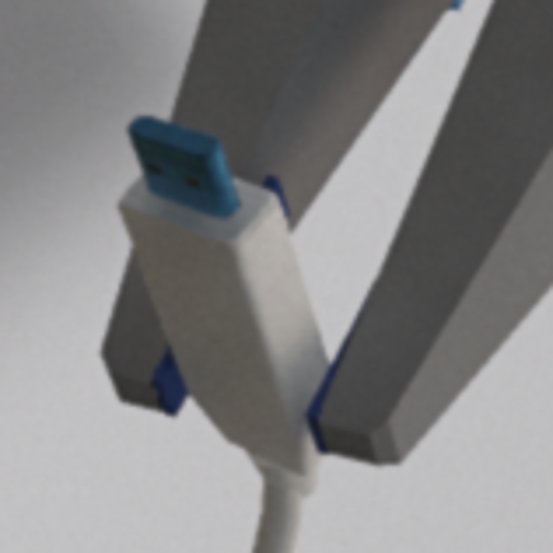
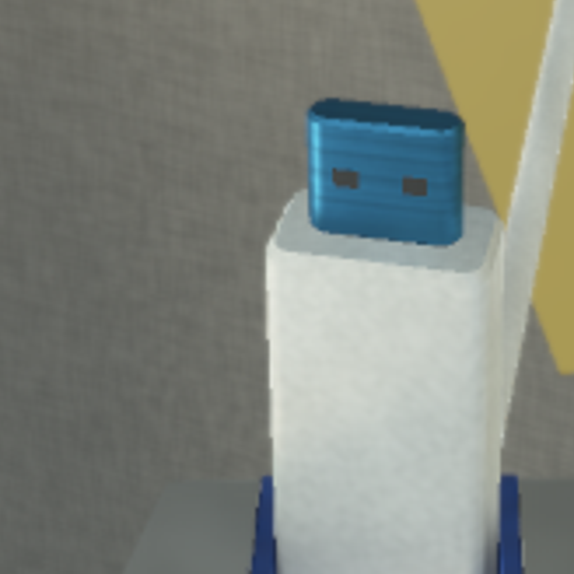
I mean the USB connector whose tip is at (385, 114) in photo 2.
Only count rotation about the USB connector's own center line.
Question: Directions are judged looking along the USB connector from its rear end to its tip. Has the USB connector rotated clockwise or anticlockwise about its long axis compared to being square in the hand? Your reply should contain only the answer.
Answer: Anticlockwise
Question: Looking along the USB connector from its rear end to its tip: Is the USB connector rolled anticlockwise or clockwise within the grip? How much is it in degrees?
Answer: Anticlockwise, 11 degrees
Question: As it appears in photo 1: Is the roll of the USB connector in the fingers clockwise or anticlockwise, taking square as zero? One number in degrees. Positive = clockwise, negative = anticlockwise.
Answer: +11
